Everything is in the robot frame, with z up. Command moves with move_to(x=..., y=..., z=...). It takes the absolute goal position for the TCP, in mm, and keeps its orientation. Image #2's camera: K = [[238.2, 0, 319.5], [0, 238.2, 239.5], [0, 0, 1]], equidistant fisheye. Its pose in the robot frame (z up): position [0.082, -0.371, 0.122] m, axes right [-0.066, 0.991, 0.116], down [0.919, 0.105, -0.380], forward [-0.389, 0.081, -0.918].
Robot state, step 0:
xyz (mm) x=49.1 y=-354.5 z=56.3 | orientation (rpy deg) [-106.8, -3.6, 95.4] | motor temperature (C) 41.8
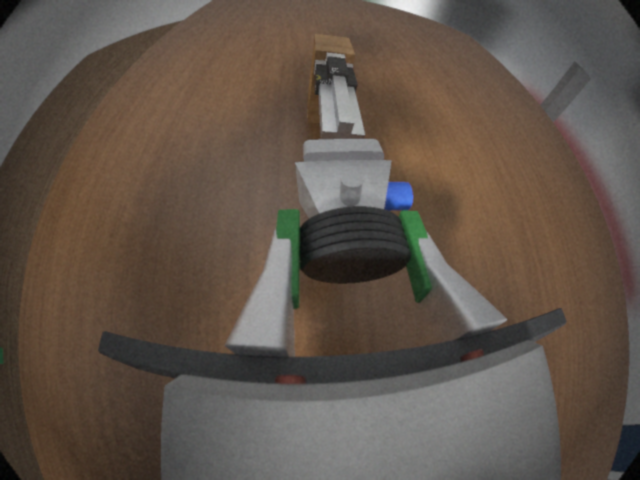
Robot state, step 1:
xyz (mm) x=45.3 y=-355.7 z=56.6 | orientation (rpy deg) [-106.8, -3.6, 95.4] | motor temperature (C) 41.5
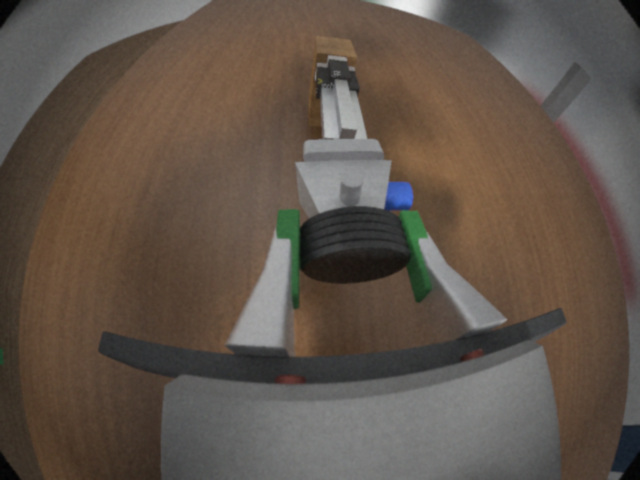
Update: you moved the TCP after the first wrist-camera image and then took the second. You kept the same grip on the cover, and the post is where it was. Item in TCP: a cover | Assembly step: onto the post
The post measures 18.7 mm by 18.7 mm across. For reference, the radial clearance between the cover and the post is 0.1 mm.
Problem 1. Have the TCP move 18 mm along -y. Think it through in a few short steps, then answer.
Now at x=45.3 y=-355.7 z=56.6
Move by x=0.0 y=-18.0 z=0.0
x: 45.3 + 0.0 = 45.3
y: -355.7 - 18.0 = -373.7
z: 56.6 + 0.0 = 56.6
=> move_to(x=45.3, y=-373.7, z=56.6)

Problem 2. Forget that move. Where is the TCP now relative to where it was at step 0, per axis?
x=-3.8 y=-1.2 z=0.3
